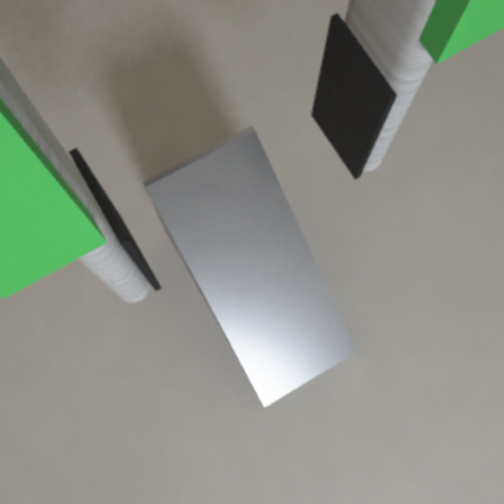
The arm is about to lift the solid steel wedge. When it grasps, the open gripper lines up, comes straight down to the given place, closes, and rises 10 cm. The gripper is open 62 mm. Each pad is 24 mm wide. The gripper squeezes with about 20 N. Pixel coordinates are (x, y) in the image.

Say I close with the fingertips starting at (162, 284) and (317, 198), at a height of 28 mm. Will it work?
Yes.
